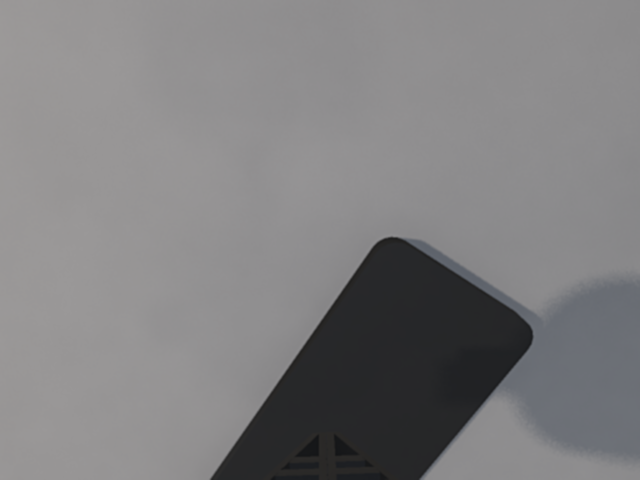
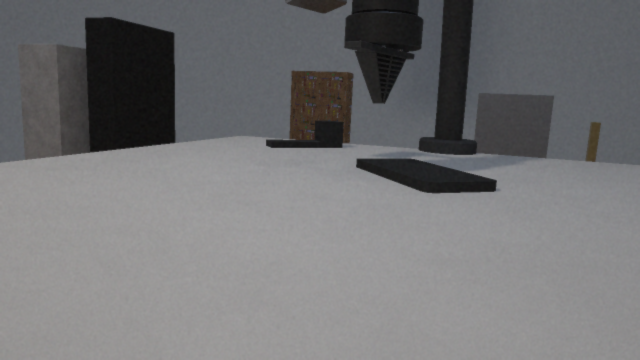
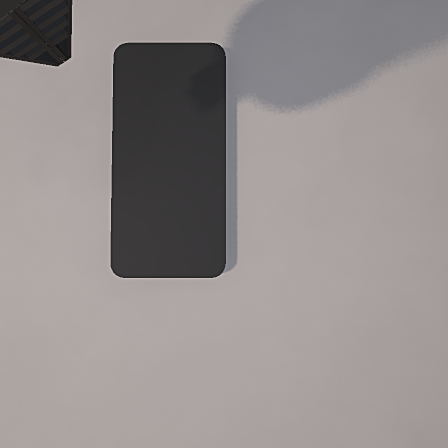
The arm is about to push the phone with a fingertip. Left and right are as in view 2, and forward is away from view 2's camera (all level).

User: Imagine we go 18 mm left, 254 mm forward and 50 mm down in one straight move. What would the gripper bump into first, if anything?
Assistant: The stepped block
